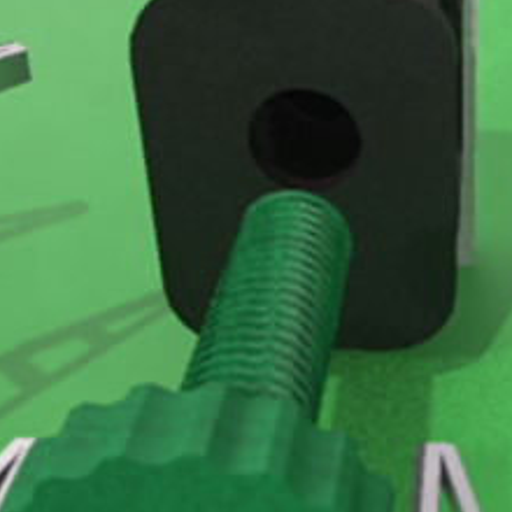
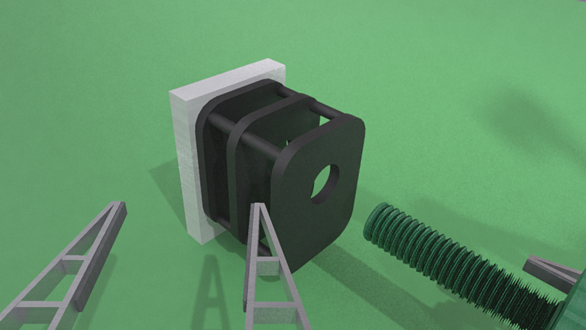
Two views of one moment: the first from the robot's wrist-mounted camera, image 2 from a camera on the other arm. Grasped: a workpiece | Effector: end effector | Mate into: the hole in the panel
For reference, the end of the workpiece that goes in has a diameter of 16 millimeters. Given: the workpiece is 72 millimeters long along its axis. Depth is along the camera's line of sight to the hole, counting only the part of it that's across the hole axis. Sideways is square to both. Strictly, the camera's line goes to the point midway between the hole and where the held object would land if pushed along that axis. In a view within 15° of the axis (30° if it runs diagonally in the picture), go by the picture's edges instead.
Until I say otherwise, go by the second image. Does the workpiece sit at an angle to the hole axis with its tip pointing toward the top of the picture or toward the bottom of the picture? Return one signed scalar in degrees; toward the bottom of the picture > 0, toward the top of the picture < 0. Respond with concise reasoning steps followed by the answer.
Tip at (375, 220)
50 mm back along its center line: (512, 301)
If it were straight, that would be at (512, 301)
The difference has a component of 0.0 px toward the bottom of the picture
At about 3.31 px/mm, that's 0.0 / 3.31 = 0.0 mm
Its back end leans asin(0.0 / 50) = 0° that way
=> 0
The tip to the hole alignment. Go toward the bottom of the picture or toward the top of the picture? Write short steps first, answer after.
Tip at (375, 220), hole at (325, 184)
Gap along the axis ≈ 23.0 mm
Pushed straight in, it lands at (326, 191)
Its miss has a component of 5.4 px toward the bottom of the picture
Scale that way ≈ 2.56 px/mm
Offset = 5.4 / 2.56 = 2.1 mm
=> up
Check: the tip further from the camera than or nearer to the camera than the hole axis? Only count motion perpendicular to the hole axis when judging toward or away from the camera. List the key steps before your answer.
The second image: tip at (375, 220), hole at (325, 184)
The first image: tip at (296, 238), hole at (304, 141)
Let g be the gap along the axis, d the offset away from the second image's camera, and s the offset downward in the second image
s ≈ 2.1 mm
In the second image it looks 22.2 mm out along the axis: 0.88 g + 0.47 d = 22.2
In the first image it looks 2.8 mm across the axis (right is positive): 0.91 d - 0.42 s = 2.8
Solving: g = 23.1 mm, d = 4.0 mm
=> further
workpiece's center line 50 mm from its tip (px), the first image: (232, 465)
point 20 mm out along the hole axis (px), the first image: (286, 201)
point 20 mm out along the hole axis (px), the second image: (367, 209)
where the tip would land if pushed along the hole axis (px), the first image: (315, 167)
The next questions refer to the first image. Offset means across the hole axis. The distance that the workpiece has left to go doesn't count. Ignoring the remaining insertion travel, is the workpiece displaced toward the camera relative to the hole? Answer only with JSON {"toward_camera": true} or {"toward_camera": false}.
{"toward_camera": false}
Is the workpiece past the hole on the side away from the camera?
Yes
